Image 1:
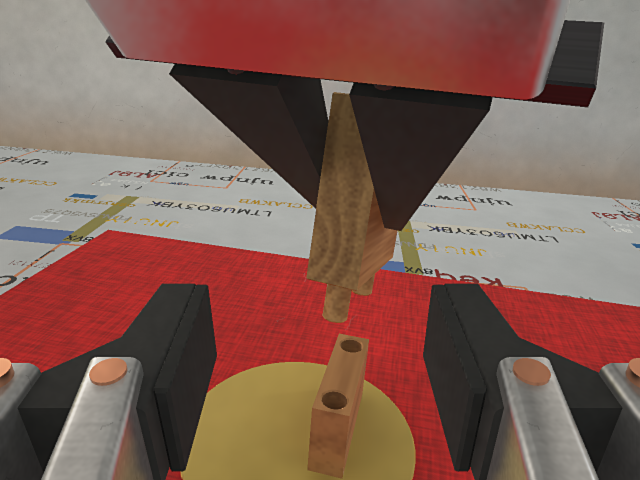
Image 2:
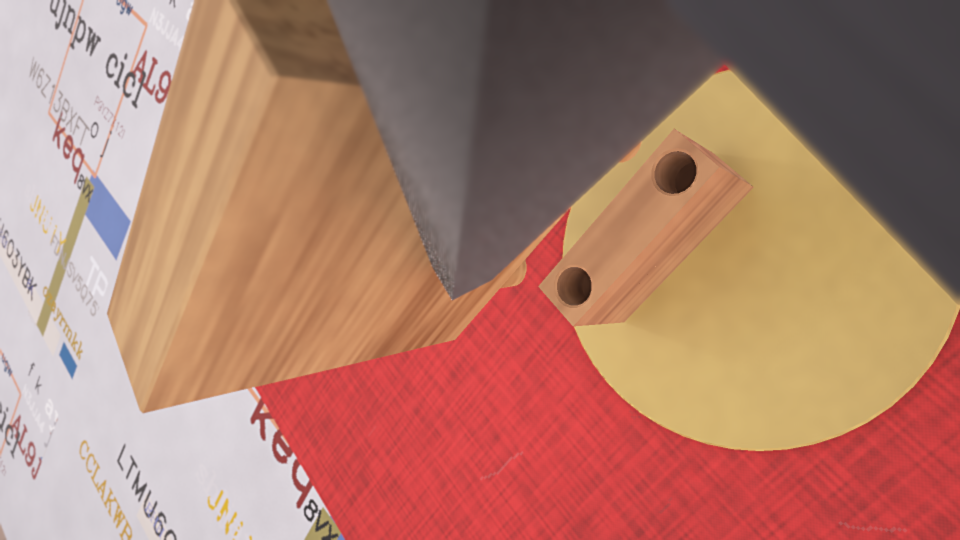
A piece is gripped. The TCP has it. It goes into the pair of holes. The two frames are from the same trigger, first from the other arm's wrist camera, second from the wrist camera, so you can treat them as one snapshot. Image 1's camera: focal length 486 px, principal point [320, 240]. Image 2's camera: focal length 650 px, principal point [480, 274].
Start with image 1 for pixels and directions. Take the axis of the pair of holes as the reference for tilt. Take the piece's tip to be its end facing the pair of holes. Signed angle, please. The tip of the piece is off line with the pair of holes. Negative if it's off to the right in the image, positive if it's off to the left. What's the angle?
3°
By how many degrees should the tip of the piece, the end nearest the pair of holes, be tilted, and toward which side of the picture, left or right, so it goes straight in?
3° to the right
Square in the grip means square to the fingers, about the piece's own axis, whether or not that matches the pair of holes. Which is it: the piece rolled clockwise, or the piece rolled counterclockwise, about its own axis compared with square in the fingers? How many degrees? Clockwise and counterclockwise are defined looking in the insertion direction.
0°
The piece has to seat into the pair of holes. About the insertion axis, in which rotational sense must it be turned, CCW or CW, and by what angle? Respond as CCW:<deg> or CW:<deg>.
CCW:7
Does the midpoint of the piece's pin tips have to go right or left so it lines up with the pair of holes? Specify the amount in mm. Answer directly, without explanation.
0.5 mm right
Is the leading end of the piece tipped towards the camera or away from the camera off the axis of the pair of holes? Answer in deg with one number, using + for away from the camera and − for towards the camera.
-12
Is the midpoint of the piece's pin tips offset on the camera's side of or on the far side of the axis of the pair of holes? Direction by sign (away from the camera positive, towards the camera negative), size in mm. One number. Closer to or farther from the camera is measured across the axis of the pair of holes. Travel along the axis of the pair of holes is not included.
-2.8
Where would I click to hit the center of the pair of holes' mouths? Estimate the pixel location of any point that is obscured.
[343, 369]
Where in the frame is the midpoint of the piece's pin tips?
[349, 304]
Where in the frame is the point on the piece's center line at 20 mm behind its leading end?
[357, 254]
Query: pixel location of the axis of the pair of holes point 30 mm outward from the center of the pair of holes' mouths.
[350, 307]
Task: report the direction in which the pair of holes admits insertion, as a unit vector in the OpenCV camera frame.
[-0.06, 0.92, 0.40]
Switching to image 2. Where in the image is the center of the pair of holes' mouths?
[621, 231]
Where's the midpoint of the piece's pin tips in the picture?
[563, 207]
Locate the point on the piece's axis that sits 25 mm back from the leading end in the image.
[471, 212]
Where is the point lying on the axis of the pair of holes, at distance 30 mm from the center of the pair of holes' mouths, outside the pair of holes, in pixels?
[560, 219]
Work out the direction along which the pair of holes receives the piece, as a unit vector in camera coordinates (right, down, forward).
[0.58, 0.03, 0.81]
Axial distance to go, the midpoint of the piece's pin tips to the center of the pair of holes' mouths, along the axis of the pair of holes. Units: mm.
32.9 mm
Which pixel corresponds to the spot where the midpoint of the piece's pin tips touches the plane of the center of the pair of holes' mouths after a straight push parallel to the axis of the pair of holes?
[629, 223]
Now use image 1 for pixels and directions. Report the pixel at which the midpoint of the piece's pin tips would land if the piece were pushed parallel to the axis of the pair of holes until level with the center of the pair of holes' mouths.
[342, 374]
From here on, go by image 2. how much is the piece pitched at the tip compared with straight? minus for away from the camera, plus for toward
+8°
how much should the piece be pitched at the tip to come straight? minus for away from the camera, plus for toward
-8°
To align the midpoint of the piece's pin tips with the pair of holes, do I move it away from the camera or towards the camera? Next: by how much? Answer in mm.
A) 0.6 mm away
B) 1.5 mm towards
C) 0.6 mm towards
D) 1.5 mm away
D
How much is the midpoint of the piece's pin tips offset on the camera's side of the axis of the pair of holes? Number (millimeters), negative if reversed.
1.5
